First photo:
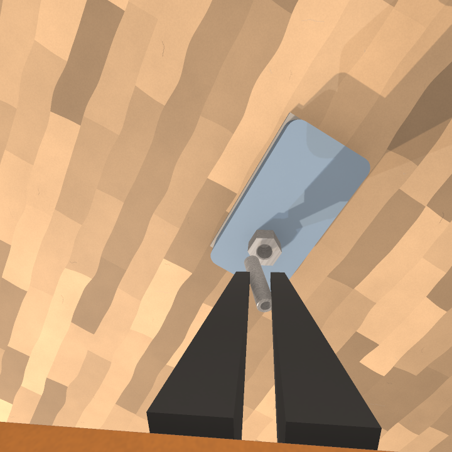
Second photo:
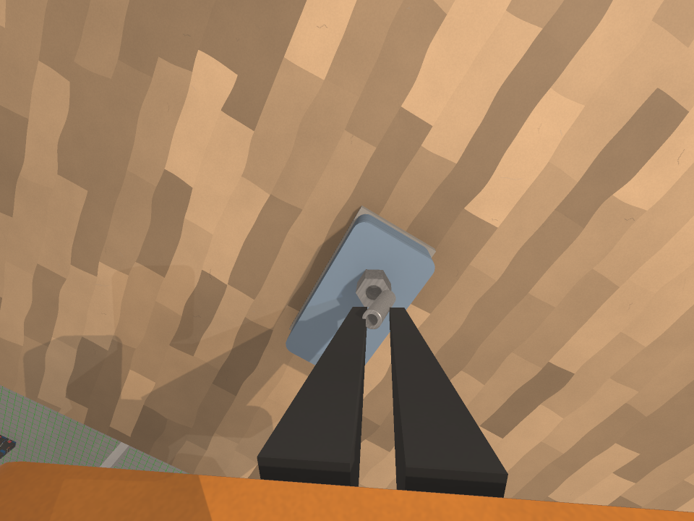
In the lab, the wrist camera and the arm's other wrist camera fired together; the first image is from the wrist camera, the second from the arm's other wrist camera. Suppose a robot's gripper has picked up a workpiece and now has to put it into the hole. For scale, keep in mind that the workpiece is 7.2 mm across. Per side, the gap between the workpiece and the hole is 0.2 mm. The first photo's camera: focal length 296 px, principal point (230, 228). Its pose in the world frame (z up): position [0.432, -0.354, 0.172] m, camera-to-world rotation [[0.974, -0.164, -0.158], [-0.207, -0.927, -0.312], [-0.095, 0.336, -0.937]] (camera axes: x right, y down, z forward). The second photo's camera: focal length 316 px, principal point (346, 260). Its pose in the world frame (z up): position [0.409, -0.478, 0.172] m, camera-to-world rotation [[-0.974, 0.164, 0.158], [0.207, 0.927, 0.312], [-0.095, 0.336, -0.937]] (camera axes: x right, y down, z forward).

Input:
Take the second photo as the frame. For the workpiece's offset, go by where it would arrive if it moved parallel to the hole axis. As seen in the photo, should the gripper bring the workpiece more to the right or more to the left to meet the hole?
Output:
It should bring it more to the left.

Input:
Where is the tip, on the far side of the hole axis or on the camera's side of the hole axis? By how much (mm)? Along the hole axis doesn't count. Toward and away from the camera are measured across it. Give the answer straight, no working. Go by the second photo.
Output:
1.6 mm to the camera's side

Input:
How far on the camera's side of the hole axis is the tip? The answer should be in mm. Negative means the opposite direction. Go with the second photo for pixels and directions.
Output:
+1.6

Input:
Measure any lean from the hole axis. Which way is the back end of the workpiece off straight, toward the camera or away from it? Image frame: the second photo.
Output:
Toward the camera, by 10°.

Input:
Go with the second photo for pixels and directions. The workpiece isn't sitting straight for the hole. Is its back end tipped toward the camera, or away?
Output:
Toward
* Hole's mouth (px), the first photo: (264, 252)
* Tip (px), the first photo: (251, 261)
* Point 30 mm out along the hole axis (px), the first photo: (265, 282)
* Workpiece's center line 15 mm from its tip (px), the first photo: (258, 282)
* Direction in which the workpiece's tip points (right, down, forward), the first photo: [-0.13, -0.49, 0.86]
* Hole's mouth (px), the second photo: (373, 293)
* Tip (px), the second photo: (387, 297)
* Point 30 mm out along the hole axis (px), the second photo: (372, 327)
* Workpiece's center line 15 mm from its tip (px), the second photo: (380, 307)
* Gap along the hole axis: 7.8 mm
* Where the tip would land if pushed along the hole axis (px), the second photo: (387, 290)
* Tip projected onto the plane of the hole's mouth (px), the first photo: (251, 254)

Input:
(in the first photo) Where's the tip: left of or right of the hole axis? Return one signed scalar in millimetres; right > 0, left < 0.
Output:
-6.3

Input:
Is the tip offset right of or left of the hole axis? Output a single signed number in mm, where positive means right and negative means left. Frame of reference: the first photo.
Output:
-6.3

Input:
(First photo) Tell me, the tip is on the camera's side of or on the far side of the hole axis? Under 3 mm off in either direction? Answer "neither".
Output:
neither
